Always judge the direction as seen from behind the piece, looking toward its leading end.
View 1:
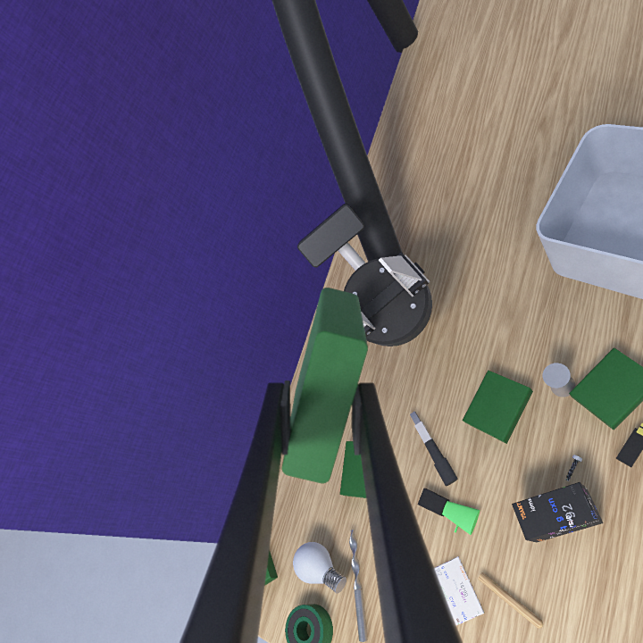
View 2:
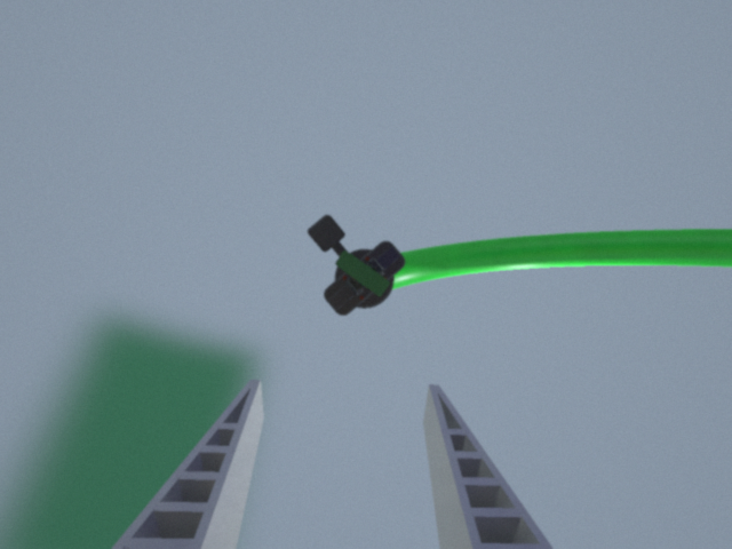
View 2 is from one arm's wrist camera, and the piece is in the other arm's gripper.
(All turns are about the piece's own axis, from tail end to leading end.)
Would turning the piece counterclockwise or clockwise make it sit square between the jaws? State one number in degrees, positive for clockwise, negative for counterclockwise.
-14
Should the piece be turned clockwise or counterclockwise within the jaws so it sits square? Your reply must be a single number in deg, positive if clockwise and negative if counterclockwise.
-14
